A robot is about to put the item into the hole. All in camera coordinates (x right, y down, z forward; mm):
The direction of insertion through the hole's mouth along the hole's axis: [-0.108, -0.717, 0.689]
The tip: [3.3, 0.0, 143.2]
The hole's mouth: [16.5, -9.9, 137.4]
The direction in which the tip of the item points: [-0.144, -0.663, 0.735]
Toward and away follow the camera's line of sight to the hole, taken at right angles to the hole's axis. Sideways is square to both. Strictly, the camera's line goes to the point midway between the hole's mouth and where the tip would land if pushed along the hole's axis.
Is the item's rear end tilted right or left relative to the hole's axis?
Right

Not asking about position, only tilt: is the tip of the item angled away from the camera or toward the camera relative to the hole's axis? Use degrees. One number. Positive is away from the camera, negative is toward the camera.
4

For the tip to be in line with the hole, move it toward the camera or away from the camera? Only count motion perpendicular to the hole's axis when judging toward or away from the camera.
Toward

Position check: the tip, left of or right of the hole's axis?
Left
